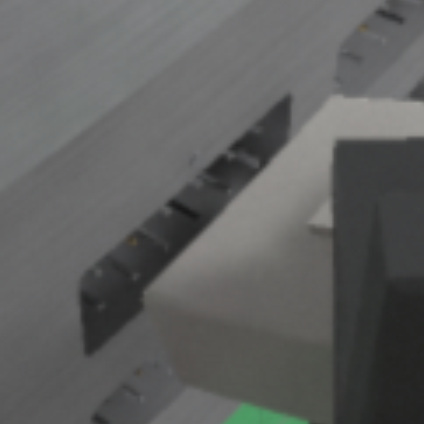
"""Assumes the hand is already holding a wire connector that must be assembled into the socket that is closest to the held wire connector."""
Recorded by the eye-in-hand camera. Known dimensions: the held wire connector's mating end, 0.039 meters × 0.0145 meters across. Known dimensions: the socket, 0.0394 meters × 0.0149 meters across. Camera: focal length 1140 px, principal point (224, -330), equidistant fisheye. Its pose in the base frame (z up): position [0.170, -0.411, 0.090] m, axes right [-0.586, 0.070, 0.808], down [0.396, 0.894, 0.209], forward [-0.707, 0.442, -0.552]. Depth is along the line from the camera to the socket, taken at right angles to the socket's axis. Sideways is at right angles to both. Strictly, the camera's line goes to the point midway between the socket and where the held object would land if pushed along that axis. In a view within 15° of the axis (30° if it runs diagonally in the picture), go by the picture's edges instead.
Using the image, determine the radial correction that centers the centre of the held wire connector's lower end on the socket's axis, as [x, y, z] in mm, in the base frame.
[2.9, -0.3, 0.0]

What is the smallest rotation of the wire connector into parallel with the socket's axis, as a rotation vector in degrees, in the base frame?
[-21, 4, 0]

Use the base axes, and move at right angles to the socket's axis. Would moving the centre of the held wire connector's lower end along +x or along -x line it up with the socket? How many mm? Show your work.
Move down in the image ≈ 2.4 mm, along [0.88, 0.48, 0.00]
Move farther from the camera ≈ -1.6 mm, along [-0.48, 0.88, 0.00]
x: 2.4 × 0.88 + -1.6 × -0.48 = 2.9 mm
Answer: +x, 2.9 mm

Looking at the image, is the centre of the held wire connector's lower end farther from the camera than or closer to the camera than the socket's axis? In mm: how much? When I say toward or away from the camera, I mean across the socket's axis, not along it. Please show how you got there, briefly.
Leading end at (263, 234), socket at (194, 221)
Gap along the axis ≈ 7.6 mm
Pushed straight in, it lands at (210, 206)
Its miss has a component of 5.8 px farther from the camera
Scale that way ≈ 3.51 px/mm
Offset = 5.8 / 3.51 = 1.7 mm
Answer: farther, 1.7 mm

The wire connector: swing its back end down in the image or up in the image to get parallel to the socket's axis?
down

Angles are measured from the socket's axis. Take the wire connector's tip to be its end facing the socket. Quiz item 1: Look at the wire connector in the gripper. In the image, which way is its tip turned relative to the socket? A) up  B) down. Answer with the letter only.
B

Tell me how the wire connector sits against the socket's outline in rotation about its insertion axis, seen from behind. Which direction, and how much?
Counterclockwise, 2 degrees

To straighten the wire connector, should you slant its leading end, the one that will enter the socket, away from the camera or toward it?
toward
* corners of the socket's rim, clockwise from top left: (77, 278), (292, 88), (286, 173), (85, 361)
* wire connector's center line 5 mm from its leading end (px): (299, 240)
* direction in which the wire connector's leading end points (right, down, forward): [-0.77, 0.15, 0.62]
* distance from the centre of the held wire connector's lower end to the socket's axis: 2.9 mm
